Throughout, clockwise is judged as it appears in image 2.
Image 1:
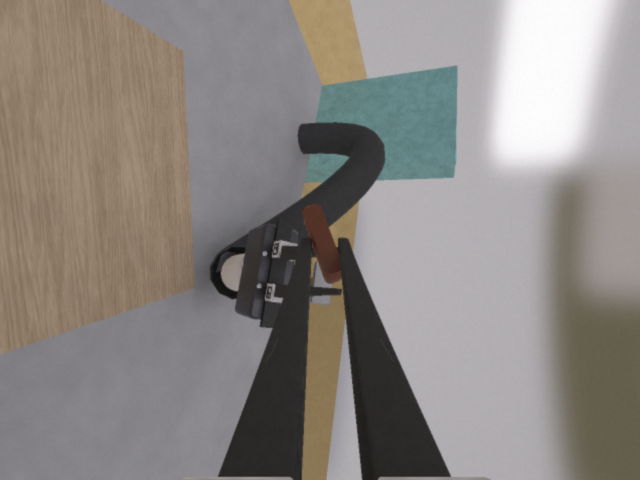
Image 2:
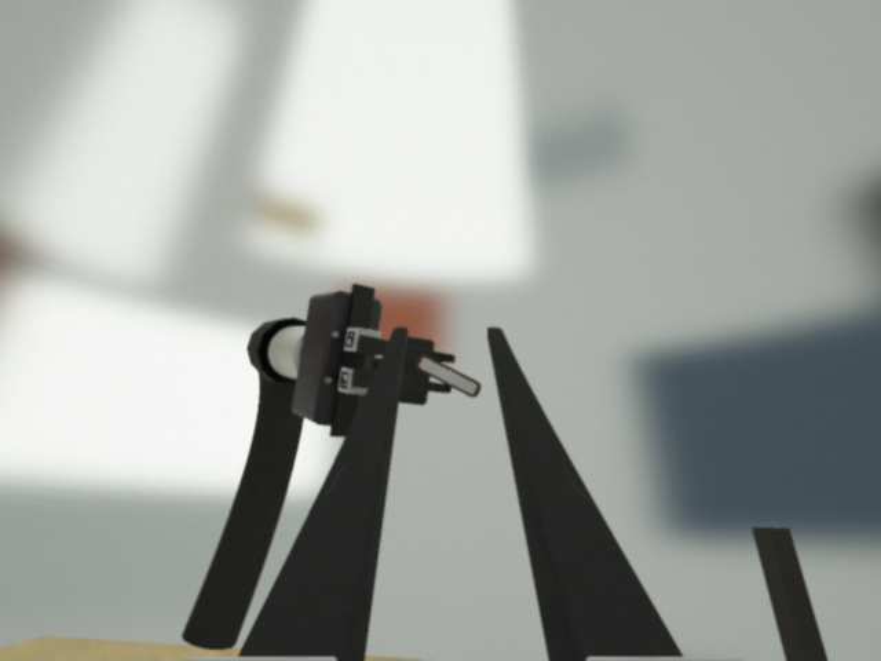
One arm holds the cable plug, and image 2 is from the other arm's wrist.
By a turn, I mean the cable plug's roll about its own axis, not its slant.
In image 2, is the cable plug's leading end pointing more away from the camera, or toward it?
Toward
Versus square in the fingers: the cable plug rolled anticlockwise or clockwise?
Clockwise
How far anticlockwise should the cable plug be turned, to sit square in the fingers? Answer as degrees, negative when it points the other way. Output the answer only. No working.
19
